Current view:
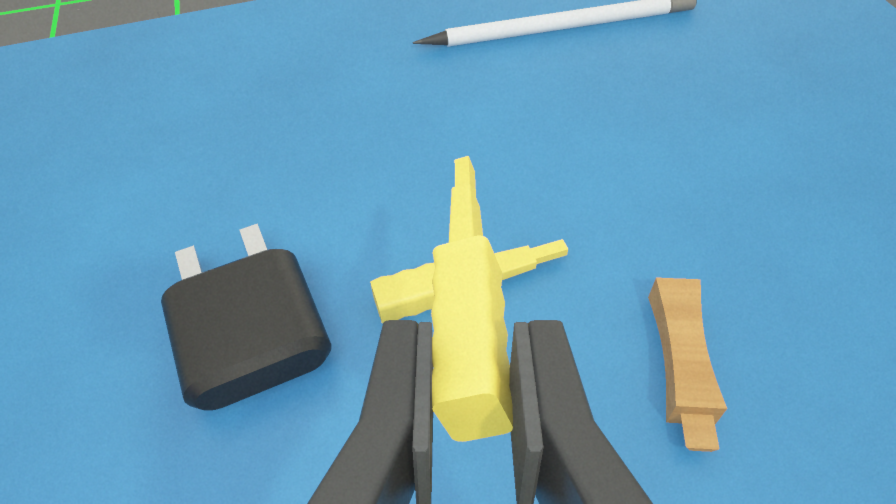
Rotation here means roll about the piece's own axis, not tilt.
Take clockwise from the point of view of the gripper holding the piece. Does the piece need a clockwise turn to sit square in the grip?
Yes
